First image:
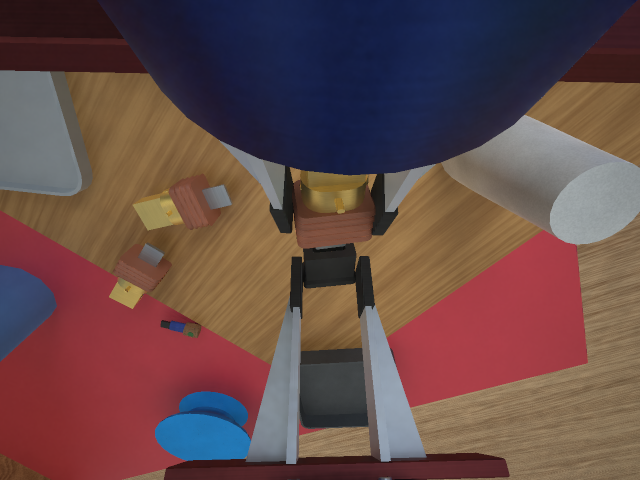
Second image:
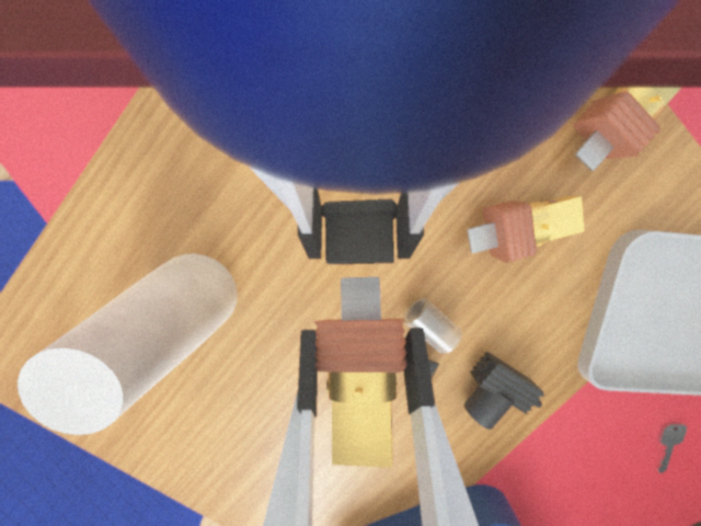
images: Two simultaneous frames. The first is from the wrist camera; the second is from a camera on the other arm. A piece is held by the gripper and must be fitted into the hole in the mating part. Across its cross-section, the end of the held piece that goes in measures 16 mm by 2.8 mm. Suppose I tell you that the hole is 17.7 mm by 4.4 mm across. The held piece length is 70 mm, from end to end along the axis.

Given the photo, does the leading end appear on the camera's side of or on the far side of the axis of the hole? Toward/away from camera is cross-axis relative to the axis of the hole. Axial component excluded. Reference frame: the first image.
Camera's side
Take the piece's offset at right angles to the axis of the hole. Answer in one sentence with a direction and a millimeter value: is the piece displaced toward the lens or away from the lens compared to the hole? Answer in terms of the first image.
It is displaced 3.9 mm toward the lens.
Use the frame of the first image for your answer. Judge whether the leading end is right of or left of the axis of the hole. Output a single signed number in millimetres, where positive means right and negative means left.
0.7
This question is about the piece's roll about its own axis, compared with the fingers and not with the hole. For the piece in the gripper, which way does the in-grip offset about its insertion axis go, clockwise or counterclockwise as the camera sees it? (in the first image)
counterclockwise
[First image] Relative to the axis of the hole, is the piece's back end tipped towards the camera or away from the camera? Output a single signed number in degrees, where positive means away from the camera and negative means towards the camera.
-4
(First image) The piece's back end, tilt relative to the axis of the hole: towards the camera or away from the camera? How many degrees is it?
4 degrees towards
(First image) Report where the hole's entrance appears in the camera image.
(329, 248)
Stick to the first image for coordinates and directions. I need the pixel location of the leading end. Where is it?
(330, 245)
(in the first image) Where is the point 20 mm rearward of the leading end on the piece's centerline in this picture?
(331, 219)
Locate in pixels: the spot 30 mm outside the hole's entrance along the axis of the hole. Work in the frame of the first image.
(330, 205)
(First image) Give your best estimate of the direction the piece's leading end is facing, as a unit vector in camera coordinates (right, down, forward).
[-0.01, 0.62, 0.78]
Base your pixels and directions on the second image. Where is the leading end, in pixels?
(360, 277)
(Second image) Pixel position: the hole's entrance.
(360, 263)
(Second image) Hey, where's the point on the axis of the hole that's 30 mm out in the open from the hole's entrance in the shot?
(362, 334)
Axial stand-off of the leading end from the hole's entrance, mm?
6.1 mm
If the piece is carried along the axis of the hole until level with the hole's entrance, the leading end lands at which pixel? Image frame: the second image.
(360, 262)
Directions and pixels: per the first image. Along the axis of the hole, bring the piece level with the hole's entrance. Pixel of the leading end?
(330, 253)
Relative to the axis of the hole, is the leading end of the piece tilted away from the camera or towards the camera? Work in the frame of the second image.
Away
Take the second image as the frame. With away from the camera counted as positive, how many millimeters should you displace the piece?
4.0 mm
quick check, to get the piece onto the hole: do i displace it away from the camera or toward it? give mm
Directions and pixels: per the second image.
away from the camera, 4.0 mm
